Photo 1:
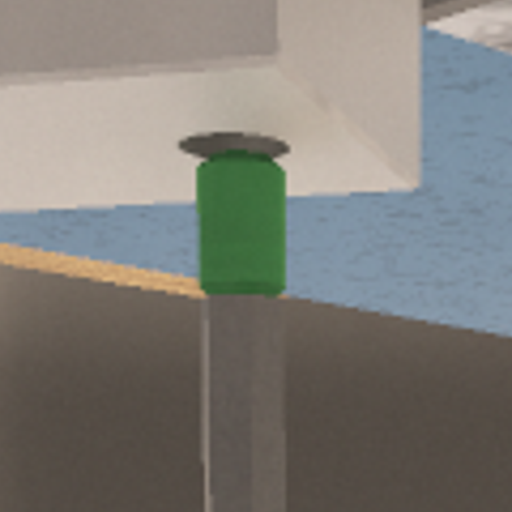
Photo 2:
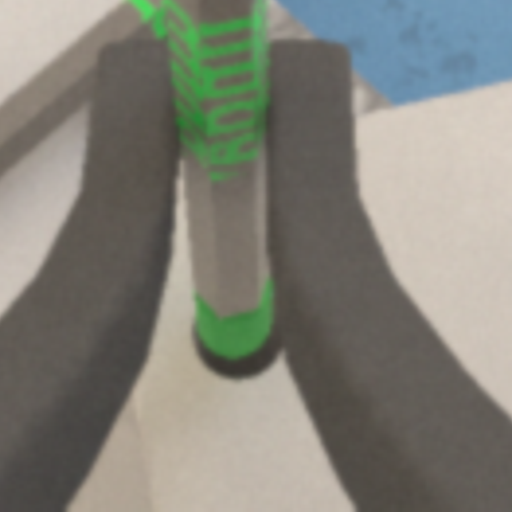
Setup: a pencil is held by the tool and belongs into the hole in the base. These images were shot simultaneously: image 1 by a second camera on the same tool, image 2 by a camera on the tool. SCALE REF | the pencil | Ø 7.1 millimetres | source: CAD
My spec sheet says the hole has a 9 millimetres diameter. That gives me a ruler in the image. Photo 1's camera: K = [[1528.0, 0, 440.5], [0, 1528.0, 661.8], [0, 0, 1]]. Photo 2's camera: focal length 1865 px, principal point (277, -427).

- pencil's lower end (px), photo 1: (240, 157)
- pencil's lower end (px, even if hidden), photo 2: (234, 321)

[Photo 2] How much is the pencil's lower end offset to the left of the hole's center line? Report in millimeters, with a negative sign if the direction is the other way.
+0.4
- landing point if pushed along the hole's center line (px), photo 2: (234, 324)
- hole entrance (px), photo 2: (239, 331)
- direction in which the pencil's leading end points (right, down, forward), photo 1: [0.00, -1.00, -0.08]
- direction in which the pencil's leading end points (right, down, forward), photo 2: [0.00, 0.64, 0.76]
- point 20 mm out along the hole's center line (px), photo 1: (236, 398)
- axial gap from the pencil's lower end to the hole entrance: 0.7 mm
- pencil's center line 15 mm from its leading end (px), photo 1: (242, 345)
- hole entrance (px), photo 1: (233, 147)

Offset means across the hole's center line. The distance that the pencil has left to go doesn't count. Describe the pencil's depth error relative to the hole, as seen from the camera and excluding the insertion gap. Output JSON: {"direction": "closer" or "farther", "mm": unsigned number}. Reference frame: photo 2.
{"direction": "farther", "mm": 0.7}

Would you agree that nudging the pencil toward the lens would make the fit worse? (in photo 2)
No
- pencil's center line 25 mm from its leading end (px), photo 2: (228, 222)
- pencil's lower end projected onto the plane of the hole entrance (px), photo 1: (240, 149)
